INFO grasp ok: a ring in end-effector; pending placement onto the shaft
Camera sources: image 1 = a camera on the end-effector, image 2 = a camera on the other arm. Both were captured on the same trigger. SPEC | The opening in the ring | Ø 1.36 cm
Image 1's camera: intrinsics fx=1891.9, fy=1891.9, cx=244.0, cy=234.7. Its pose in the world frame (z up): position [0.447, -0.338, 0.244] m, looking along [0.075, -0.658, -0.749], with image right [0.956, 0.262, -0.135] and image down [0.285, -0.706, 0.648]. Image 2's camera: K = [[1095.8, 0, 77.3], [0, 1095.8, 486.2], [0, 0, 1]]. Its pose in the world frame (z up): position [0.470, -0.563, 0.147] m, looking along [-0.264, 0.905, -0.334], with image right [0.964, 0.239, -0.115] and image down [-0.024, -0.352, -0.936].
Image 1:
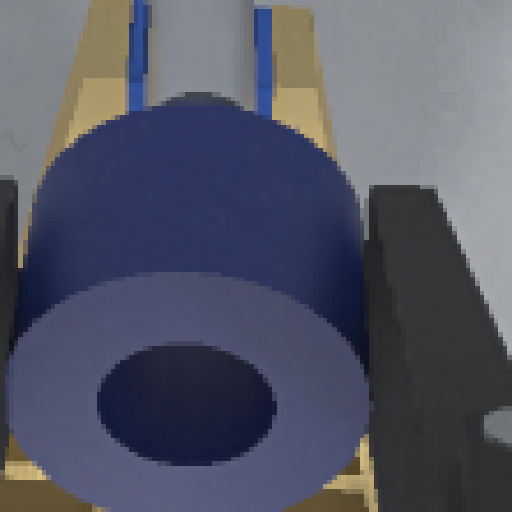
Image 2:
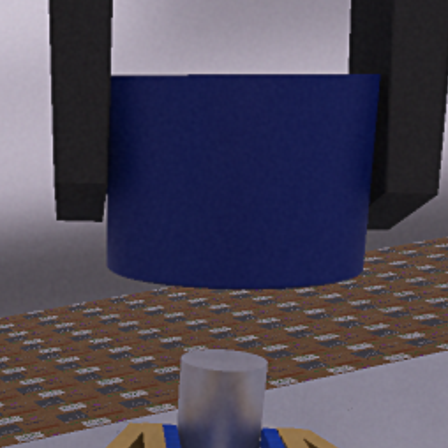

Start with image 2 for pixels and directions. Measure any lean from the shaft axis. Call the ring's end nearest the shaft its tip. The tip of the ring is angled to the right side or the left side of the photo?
It is angled to the right side.
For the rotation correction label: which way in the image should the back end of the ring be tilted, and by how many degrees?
Right, 2°
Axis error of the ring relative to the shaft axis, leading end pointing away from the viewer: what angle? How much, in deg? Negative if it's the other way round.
-1
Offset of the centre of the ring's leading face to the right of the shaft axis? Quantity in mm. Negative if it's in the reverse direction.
0
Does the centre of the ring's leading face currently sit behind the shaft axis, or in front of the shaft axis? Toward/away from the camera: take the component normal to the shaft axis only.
in front
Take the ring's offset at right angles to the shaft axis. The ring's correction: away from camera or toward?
Away from the camera.
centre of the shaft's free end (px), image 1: [199, 136]
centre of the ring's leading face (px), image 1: [197, 233]
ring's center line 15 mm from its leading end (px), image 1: [189, 362]
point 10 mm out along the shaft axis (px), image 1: [198, 213]
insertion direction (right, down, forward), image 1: [-0.01, -0.68, 0.74]
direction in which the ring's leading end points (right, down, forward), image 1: [0.02, -0.66, 0.75]
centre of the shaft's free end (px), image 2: [224, 359]
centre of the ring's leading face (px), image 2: [232, 267]
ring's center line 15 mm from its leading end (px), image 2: [239, 123]
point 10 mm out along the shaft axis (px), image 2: [231, 272]
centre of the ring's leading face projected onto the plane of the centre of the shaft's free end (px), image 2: [225, 363]
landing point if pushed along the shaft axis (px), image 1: [198, 149]
